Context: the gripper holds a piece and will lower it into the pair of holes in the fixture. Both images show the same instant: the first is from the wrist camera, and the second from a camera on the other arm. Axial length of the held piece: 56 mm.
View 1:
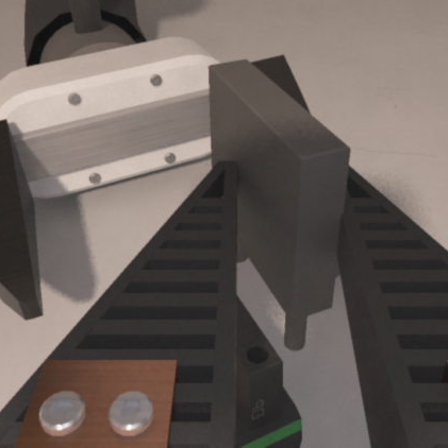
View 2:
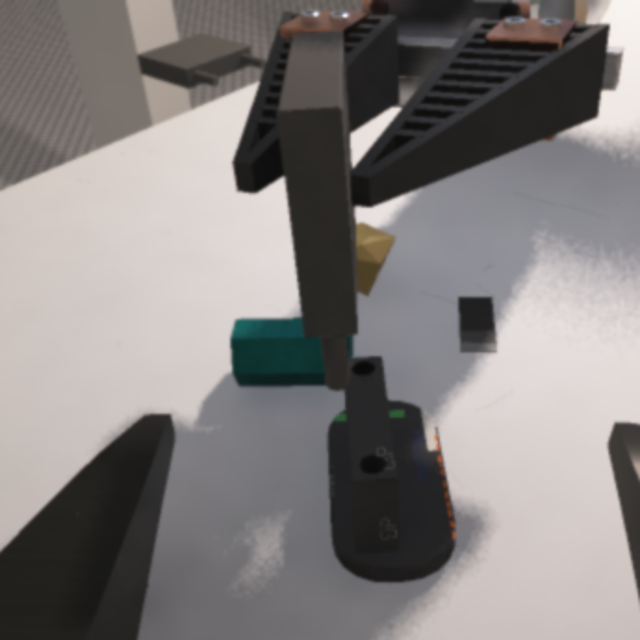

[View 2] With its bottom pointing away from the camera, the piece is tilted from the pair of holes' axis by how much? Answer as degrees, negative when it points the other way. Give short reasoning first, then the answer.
If it were straight, the piece would be seen about 55° from end-on
It's seen about 57° from end-on
Its upper end leans 57 - 55 = 2° away from the camera, so its bottom points towards the camera
Final answer: -2
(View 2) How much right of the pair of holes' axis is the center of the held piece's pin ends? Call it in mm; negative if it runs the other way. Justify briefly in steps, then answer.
Bottom at (338, 341), pair of holes at (367, 412)
Gap along the axis ≈ 12.2 mm
Pushed straight in, it lands at (341, 385)
Its miss has a component of 24.2 px left
Scale that way ≈ 4.45 px/mm
Offset = 24.2 / 4.45 = 5.4 mm
Final answer: -5.4
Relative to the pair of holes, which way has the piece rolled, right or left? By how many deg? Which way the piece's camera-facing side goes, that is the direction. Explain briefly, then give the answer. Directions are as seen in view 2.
Across its bottom, its midline runs from (327, 341) to (349, 340)
Matched to the pair of holes, that would run from (327, 342) to (349, 340)
So it's rolled about 2° left
Final answer: left, 2°
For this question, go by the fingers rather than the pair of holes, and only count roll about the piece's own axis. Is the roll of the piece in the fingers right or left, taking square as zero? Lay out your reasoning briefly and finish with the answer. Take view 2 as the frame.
Across its bottom, its midline runs from (327, 341) to (349, 340)
Square in the fingers, that would run from (328, 339) to (348, 343)
So it's rolled about 24° right
Final answer: right
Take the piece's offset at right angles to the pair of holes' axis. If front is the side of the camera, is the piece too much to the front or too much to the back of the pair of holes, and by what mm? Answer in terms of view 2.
Too much to the back, 10.3 mm.
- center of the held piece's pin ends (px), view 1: (264, 297)
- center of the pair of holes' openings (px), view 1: (230, 312)
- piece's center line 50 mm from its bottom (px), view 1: (269, 127)
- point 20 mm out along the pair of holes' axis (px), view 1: (227, 257)
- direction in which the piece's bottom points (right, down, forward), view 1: [0.00, 0.85, 0.53]
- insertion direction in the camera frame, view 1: [0.03, 0.86, 0.51]
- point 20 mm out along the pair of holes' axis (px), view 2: (364, 337)
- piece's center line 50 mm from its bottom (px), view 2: (317, 103)
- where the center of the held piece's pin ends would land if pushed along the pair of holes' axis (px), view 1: (264, 331)
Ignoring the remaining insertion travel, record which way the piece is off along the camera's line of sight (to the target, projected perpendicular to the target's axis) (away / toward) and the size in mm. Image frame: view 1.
Toward, 7.2 mm
